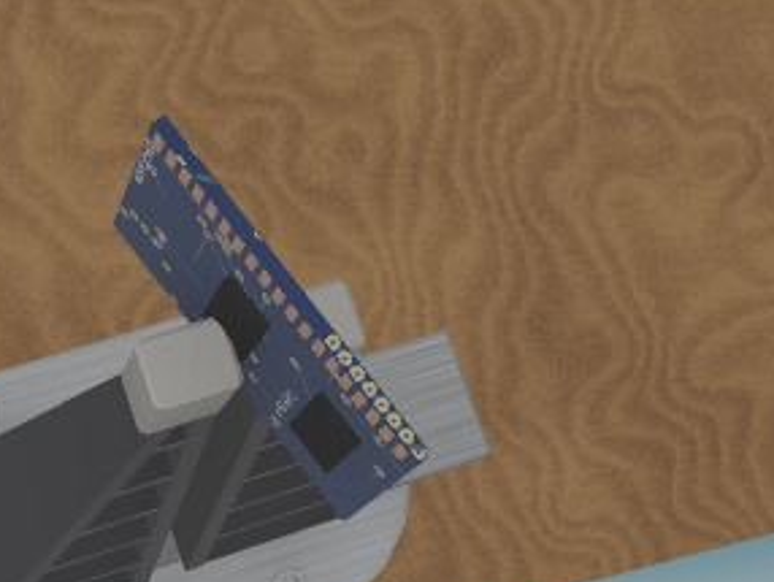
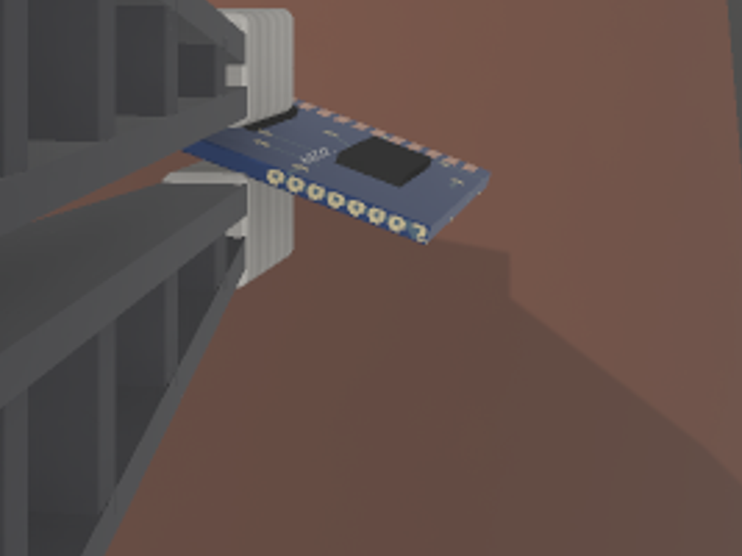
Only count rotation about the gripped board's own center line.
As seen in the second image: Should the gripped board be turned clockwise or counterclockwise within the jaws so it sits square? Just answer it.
counterclockwise
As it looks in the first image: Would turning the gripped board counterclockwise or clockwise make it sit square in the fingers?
clockwise
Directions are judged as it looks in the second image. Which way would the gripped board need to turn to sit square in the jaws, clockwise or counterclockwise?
counterclockwise
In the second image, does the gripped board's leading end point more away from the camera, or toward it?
away
